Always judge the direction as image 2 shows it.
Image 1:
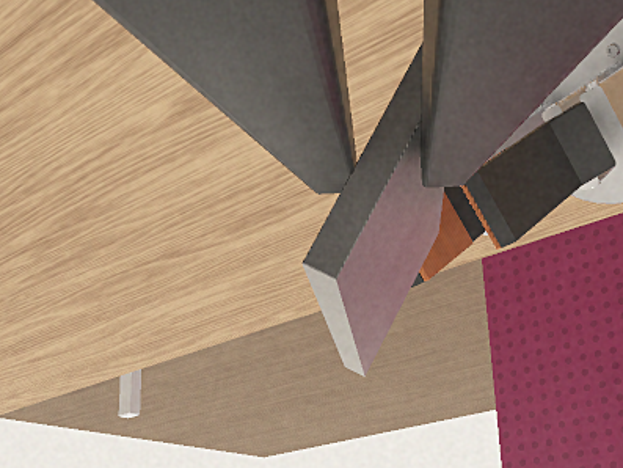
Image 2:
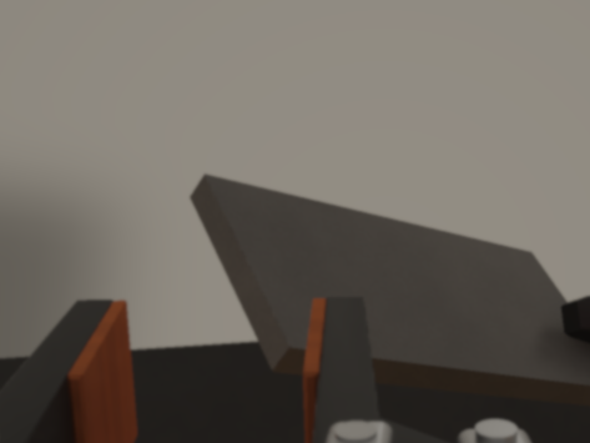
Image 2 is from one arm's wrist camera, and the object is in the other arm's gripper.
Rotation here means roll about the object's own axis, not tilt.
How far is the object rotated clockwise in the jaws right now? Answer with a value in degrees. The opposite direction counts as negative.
-30
